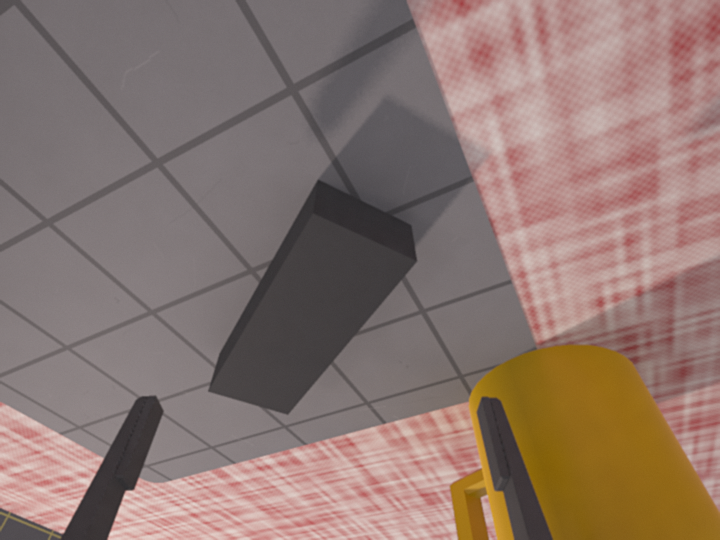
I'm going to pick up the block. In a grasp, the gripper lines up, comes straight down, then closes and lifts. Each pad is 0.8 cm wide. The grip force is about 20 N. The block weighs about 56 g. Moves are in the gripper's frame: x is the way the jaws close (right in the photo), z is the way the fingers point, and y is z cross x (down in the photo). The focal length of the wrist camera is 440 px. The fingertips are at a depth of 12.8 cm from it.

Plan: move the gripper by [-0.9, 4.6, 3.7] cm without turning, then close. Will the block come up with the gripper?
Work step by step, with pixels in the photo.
Open fingertips: [201, 387] and [419, 388]
Their height above the table: 1.1 cm
Way in: clear.
The fingers overlap it by 0.8 cm from their tips.
They meet a corner or a slope.
That's too steep for friction to hold.
Answer: No.

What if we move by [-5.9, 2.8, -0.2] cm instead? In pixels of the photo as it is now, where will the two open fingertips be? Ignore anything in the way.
[0, 456] and [283, 457]

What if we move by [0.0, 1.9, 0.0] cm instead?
[177, 436] and [467, 437]
